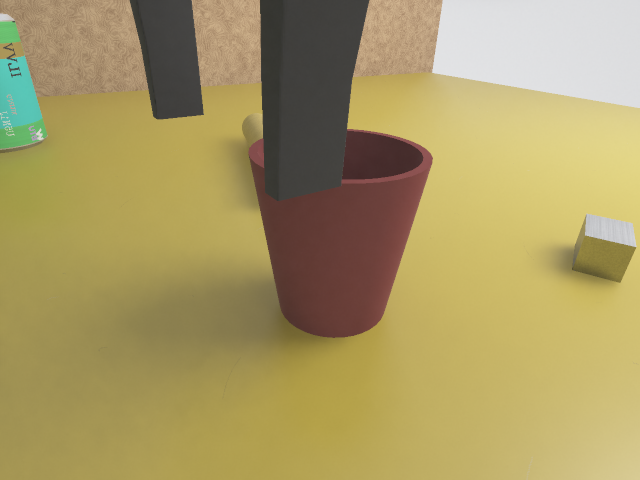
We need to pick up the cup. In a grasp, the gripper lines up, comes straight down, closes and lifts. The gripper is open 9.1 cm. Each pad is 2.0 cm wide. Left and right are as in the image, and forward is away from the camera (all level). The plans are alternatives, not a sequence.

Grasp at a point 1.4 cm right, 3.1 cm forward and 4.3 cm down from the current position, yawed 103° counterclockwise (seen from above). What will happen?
It slips out as the fingers close.

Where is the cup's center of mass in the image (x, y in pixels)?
(335, 238)

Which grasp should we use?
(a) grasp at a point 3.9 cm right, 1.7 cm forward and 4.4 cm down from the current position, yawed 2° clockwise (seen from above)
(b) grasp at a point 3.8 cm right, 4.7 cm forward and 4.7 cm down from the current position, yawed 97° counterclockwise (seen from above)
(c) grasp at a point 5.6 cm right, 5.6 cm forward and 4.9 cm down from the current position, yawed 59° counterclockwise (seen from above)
(a)

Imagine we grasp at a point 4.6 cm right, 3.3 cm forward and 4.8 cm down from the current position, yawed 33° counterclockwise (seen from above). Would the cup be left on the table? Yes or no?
No

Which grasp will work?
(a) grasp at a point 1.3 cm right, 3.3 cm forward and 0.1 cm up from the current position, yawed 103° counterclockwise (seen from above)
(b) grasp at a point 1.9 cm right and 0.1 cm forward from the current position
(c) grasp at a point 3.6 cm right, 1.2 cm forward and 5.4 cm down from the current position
(c)

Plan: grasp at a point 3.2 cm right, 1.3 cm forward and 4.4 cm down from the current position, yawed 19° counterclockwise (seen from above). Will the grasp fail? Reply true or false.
false
